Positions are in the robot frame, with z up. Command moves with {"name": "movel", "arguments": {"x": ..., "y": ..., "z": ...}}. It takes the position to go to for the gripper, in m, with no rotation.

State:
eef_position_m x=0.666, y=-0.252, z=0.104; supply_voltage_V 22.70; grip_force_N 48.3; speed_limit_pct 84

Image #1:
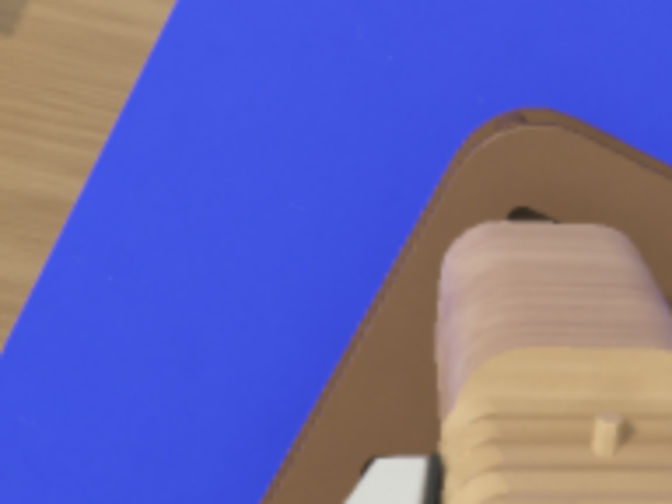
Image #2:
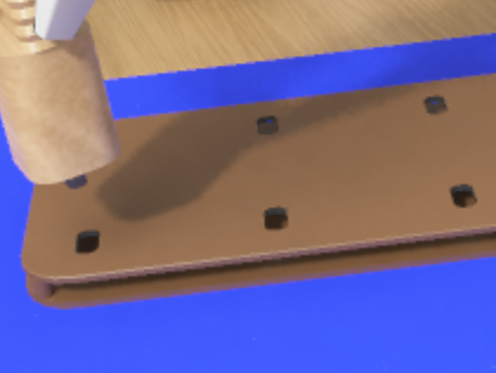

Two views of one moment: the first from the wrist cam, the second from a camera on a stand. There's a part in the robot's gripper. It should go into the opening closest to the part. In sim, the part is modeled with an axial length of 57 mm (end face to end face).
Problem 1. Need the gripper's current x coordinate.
0.666 m
